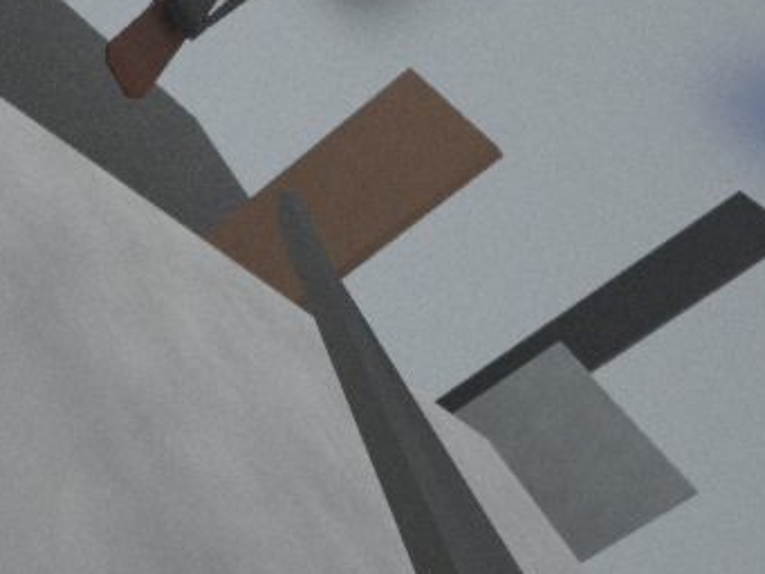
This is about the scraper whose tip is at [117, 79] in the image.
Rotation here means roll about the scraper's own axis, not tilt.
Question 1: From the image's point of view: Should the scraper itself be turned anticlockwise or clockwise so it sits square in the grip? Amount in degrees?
12° anticlockwise
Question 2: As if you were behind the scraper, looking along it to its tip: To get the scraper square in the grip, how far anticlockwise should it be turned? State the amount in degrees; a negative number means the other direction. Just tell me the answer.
-12
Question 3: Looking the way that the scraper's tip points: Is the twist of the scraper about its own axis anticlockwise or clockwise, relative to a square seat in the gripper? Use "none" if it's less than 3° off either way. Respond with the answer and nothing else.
Anticlockwise
